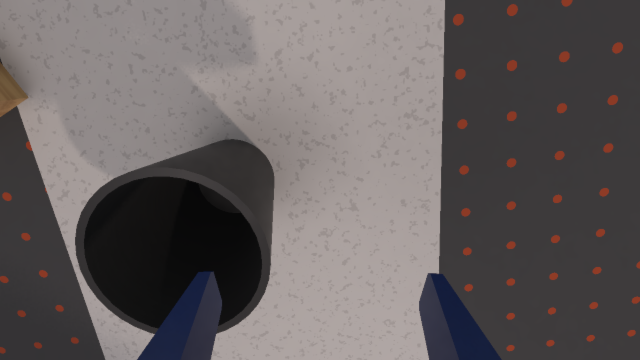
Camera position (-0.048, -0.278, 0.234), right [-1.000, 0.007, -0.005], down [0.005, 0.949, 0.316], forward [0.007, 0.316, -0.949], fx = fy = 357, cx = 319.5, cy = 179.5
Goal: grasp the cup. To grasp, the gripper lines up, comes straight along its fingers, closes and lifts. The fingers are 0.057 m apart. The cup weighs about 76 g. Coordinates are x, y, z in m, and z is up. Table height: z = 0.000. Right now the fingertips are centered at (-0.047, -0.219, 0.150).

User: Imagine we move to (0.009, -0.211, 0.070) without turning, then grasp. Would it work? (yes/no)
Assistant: no

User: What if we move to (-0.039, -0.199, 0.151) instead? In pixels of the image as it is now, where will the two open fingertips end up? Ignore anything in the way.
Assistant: (195, 345) and (390, 346)

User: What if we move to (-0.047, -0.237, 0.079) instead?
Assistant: (255, 156) and (382, 157)
